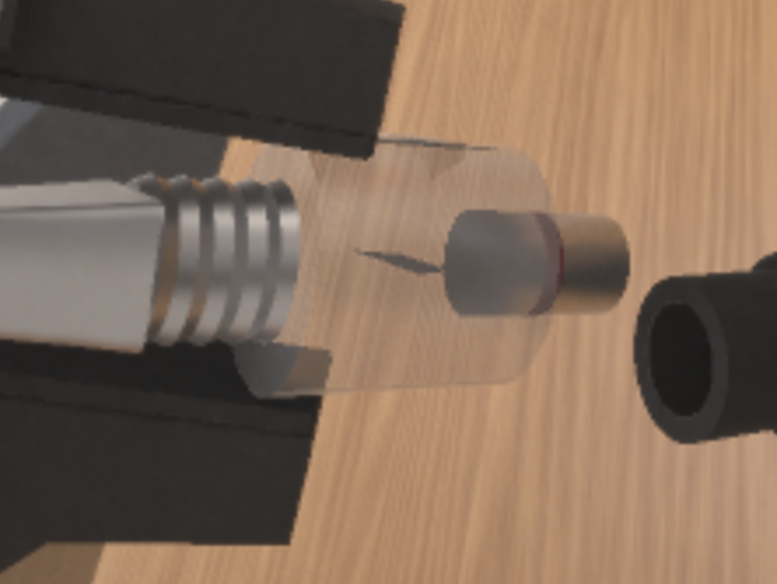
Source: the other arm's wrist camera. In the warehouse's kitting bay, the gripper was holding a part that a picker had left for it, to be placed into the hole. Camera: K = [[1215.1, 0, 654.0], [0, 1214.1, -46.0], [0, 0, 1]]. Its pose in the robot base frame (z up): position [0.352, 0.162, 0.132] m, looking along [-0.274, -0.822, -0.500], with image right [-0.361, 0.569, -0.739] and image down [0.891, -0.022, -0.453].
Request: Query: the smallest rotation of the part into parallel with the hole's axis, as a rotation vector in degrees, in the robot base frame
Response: [1, 4, 0]
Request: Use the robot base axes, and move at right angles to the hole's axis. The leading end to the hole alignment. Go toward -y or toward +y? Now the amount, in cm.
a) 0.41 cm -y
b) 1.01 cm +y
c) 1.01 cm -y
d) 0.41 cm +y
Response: b
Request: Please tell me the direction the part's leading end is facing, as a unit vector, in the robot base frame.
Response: [-0.31, -0.01, -0.95]
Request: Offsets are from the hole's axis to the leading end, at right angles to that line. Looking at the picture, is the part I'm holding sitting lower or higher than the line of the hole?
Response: higher
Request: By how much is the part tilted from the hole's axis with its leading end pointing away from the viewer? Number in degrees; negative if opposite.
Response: 1
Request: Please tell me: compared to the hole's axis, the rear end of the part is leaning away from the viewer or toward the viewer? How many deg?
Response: toward, 1°
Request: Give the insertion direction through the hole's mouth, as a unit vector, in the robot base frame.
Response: [-0.37, 0.00, -0.93]
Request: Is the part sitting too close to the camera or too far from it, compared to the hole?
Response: Too far
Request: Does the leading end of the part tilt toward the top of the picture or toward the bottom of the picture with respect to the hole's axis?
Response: down
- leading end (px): (603, 264)
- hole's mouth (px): (678, 358)
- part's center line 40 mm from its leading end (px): (131, 259)
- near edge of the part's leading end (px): (630, 260)
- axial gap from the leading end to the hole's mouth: 0.14 cm
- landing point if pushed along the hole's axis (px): (616, 263)
